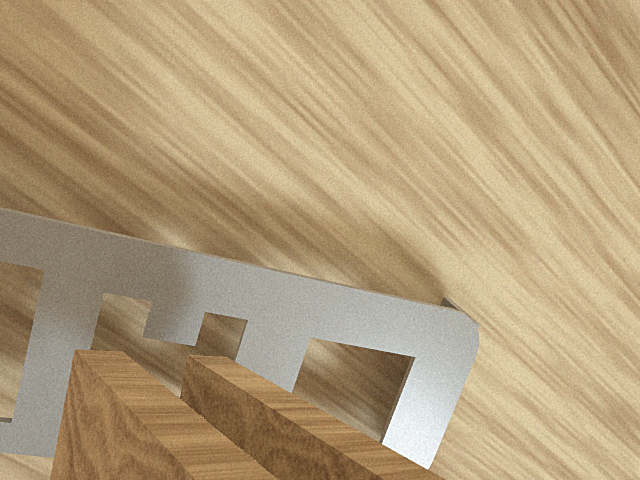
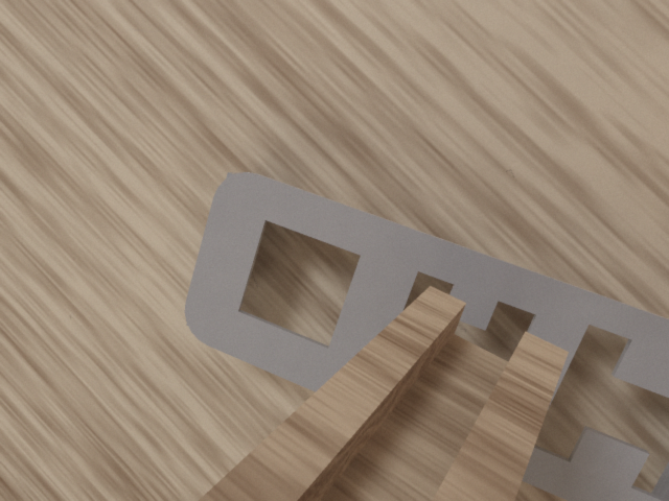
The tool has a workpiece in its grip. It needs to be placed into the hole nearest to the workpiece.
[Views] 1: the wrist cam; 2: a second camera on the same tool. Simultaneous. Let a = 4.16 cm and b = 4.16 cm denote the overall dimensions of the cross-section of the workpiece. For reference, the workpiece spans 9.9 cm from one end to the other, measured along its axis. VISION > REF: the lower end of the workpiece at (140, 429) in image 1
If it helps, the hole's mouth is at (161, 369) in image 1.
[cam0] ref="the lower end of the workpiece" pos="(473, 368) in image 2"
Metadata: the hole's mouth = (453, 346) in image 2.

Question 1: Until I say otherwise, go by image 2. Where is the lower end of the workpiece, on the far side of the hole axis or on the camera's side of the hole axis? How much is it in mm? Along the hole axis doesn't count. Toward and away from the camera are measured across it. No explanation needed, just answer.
camera's side, 1.7 mm
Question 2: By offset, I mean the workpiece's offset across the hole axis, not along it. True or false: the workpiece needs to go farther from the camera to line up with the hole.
True
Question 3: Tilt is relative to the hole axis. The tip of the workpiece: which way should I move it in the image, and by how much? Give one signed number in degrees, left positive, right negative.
22°
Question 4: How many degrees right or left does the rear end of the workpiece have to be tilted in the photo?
22° right.
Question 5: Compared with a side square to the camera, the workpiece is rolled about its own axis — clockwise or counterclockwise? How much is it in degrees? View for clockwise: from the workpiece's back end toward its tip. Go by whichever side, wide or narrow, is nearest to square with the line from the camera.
counterclockwise, 7°
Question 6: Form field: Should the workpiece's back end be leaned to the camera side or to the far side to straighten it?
The back end should be leaned 8° to the camera side.
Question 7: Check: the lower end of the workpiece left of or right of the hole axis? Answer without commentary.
right
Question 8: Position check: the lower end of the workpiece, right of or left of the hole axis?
right
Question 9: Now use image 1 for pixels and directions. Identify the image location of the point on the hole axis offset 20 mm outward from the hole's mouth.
(160, 406)
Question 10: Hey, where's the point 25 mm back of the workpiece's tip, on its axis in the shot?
(174, 466)
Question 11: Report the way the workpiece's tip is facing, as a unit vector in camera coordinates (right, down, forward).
[-0.57, -0.07, 0.82]
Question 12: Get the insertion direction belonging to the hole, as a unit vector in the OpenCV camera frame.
[-0.24, -0.30, 0.92]
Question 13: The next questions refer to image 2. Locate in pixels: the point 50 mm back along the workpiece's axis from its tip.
(403, 475)
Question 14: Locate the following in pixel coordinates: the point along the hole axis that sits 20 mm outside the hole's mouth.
(455, 366)
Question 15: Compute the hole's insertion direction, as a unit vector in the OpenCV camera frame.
[0.24, -0.15, 0.96]
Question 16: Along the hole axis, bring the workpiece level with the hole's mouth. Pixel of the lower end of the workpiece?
(468, 340)
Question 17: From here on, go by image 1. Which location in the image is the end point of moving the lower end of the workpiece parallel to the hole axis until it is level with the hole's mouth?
(144, 378)
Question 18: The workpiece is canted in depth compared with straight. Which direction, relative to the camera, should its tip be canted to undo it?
Toward the camera
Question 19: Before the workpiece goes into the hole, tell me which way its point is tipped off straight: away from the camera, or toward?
Away
